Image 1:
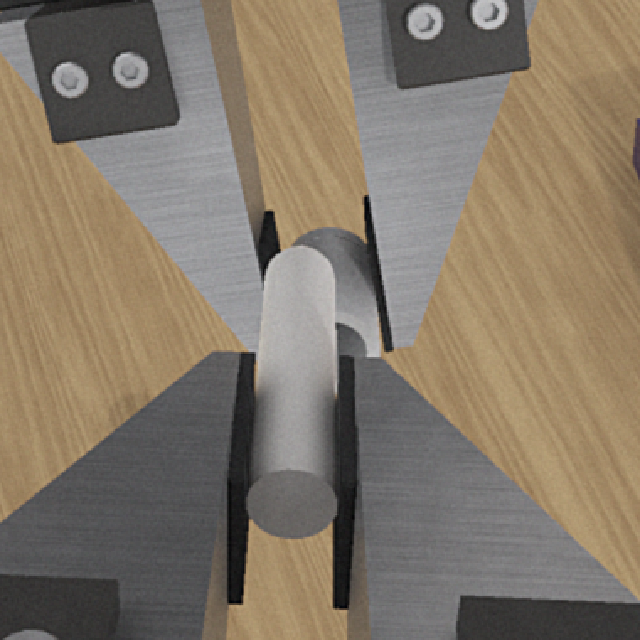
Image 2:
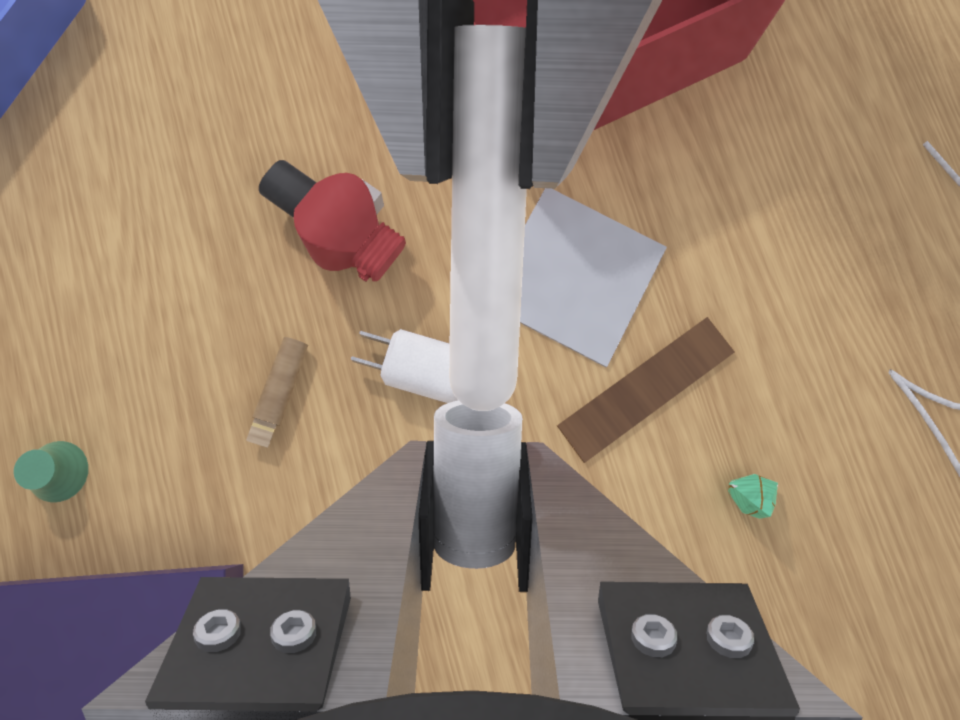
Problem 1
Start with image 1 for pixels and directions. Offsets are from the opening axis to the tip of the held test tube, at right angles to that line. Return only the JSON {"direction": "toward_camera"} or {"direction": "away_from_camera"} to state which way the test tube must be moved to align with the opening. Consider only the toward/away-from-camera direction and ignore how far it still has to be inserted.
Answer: {"direction": "away_from_camera"}

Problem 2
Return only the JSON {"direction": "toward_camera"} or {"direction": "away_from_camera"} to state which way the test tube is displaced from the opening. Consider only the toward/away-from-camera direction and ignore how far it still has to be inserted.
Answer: {"direction": "toward_camera"}

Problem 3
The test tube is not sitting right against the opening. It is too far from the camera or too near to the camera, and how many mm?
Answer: Too near to the camera, by 21 mm.

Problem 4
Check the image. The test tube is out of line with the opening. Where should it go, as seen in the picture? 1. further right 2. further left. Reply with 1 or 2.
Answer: 1

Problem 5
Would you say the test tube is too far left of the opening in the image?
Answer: Yes

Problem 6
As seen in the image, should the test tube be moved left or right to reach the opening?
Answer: Right
